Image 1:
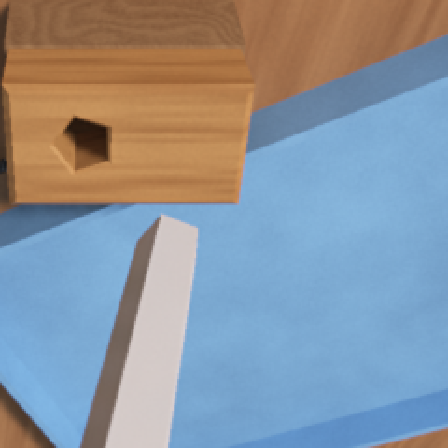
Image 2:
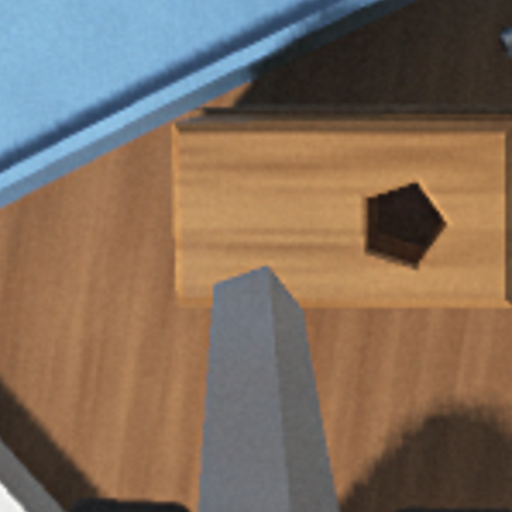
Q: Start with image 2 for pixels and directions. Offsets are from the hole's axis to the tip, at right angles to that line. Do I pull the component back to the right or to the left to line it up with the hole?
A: right

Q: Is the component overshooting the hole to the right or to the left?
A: left

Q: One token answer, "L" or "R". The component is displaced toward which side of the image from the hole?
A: L

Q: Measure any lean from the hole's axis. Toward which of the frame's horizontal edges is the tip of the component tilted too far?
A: Toward the top edge

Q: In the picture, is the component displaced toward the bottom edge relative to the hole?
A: Yes

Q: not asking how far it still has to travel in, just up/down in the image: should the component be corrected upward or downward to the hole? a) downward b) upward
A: b

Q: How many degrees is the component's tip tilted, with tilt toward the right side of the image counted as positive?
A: -10°

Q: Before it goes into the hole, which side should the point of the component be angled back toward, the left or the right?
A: It should be angled back toward the right.
